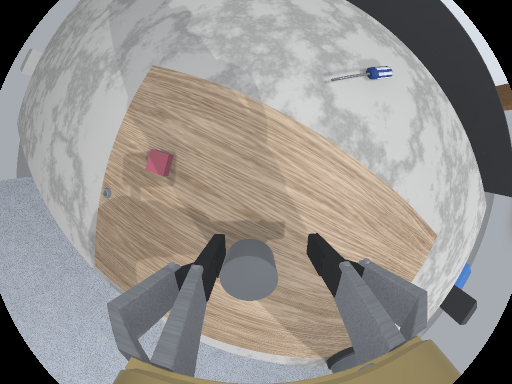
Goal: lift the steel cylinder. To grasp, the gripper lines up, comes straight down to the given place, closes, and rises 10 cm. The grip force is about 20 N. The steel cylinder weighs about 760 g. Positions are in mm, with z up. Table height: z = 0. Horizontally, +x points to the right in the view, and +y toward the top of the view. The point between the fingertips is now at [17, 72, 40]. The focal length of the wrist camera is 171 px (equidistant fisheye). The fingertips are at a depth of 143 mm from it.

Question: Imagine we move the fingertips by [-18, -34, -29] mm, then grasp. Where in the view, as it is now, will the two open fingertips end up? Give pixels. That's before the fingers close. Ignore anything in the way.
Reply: [216, 259] and [281, 260]

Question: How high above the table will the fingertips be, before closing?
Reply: 11 mm

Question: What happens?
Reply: It's held firmly, and lifts cleanly.

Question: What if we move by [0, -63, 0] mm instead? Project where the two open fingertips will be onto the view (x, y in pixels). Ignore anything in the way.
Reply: [230, 297] and [299, 296]

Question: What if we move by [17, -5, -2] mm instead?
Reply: [245, 248] and [323, 246]
